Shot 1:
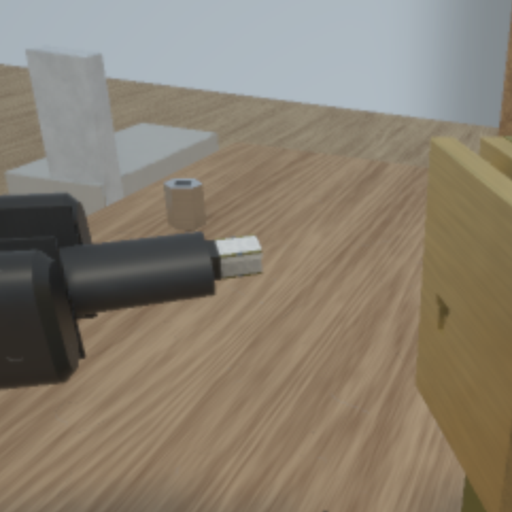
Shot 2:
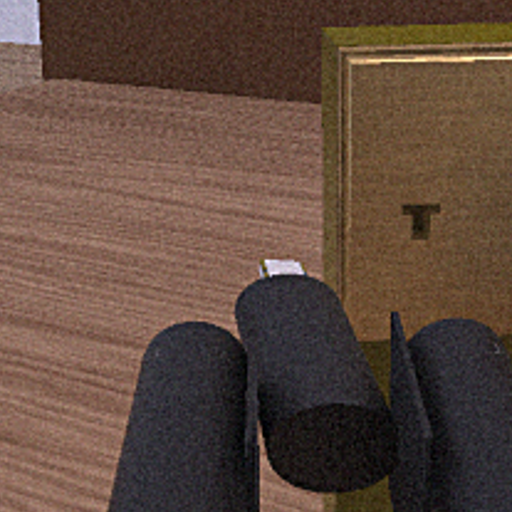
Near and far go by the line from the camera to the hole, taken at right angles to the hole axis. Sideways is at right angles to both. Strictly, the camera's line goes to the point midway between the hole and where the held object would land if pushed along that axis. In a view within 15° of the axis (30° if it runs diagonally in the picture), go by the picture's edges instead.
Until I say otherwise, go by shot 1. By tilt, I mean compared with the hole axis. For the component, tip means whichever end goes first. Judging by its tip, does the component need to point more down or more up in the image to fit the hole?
down
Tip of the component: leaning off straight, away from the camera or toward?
Away
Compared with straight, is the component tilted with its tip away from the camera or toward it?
It's tilted with its tip away from the camera.
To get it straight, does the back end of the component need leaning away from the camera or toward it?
Away from the camera
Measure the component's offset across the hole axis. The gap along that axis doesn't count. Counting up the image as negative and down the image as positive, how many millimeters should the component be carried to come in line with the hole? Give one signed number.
+13.6 mm
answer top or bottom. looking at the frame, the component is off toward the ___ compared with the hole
top
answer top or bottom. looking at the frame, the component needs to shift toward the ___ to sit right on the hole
bottom
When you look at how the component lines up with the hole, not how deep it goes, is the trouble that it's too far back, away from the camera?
Yes
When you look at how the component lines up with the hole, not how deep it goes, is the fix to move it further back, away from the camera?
No
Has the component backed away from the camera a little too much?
Yes
